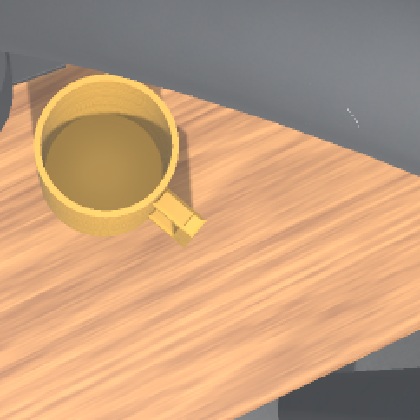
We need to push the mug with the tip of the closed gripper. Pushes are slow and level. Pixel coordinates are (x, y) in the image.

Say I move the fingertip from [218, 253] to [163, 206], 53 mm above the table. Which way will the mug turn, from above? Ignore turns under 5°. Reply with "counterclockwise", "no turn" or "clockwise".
no turn
